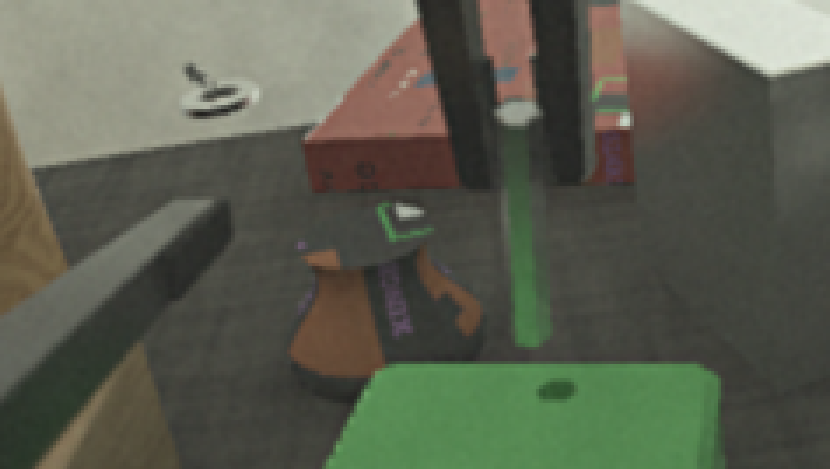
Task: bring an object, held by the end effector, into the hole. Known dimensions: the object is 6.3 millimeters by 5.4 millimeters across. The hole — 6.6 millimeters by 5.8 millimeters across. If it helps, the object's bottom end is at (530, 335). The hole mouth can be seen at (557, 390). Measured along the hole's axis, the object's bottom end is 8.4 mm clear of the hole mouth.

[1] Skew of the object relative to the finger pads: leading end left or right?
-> Left
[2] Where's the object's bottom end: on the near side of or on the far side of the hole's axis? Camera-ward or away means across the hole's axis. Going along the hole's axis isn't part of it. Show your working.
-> Leading end at (530, 335), hole at (557, 390)
Gap along the axis ≈ 8.4 mm
Pushed straight in, it lands at (537, 382)
Its miss has a component of 10.7 px to the far side
Scale that way ≈ 3.62 px/mm
Offset = 10.7 / 3.62 = 3.0 mm
=> Far side
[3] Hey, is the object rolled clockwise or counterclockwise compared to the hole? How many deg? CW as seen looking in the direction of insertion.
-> Hard to tell from this view: somewhere between 23° clockwise and 13° counterclockwise. A closer look or another angle would help.
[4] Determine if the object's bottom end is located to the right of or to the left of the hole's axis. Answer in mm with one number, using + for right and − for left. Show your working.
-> Leading end at (530, 335), hole at (557, 390)
Gap along the axis ≈ 8.4 mm
Pushed straight in, it lands at (537, 382)
Its miss has a component of 18.3 px left
Scale that way ≈ 6.61 px/mm
Offset = 18.3 / 6.61 = 2.8 mm
=> -2.8
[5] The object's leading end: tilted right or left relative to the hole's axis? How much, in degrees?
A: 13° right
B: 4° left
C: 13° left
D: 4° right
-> B
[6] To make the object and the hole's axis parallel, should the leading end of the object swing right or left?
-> Right
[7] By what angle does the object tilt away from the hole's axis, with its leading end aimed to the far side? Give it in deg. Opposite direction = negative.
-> +11
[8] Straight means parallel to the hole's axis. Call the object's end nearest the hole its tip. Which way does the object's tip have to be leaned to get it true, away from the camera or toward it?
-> Toward
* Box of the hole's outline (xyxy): [536, 380, 577, 401]
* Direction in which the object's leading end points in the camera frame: [0.00, 0.80, 0.60]
